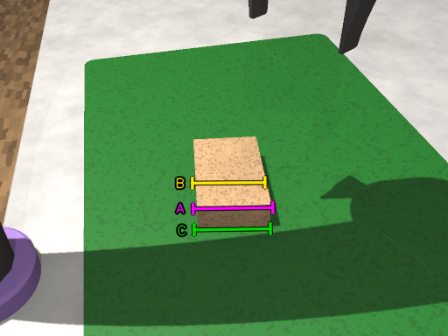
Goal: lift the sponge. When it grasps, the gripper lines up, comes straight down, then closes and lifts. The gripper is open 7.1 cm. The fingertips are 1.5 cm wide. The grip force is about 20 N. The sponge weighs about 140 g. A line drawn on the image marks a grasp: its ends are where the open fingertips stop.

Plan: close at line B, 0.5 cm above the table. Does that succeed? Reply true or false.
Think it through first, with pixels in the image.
Open fingertips: [192, 183] and [265, 182]
Way in: clear.
The fingers overlap it by 2.2 cm from their tips.
Width at the pads: 6.4 cm
Once gripped, the pads press on it head-on.
Weight: about 140 g
Center of mass: [228, 180], 0.6 cm horizontally from the middle of where it's gripped
The pads can hold that.
Answer: true
